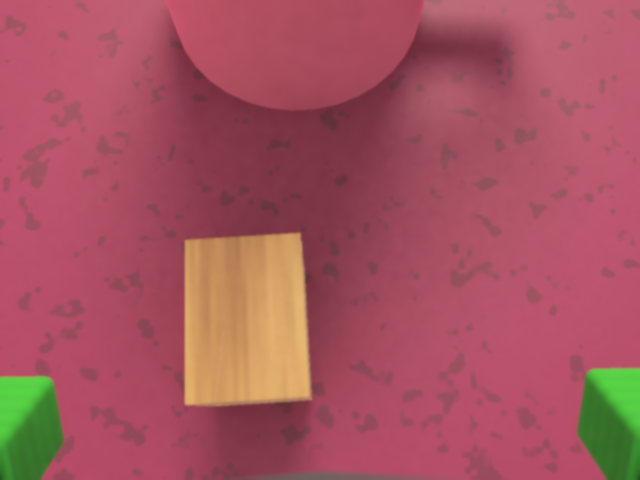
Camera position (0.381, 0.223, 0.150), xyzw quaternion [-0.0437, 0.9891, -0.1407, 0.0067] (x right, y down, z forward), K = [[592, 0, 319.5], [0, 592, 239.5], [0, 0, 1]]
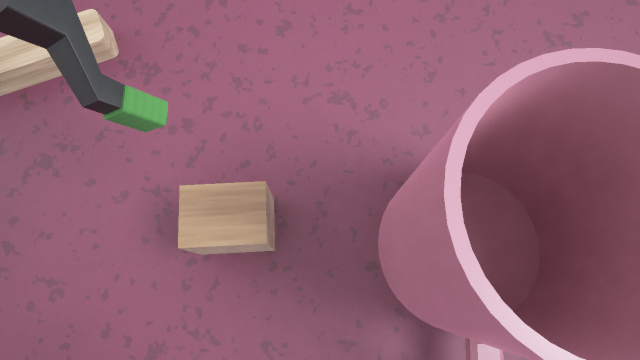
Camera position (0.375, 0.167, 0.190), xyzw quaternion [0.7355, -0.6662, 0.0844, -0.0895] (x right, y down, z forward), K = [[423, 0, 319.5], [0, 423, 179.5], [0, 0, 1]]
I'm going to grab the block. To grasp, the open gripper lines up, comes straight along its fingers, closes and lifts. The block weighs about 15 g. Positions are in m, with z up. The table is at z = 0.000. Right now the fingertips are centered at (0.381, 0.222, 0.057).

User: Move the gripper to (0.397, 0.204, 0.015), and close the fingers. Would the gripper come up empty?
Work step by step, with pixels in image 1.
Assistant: Open fingertips: (86, 323) and (428, 319)
Their height above the table: 0.015 m
Way in: clear.
The fingers overlap it by 0.024 m from their tips.
Width at the pads: 0.024 m
Once gripped, the pads press on it head-on.
Weight: about 15 g
Center of mass: (253, 326)
The pads can hold that.
Answer: No.
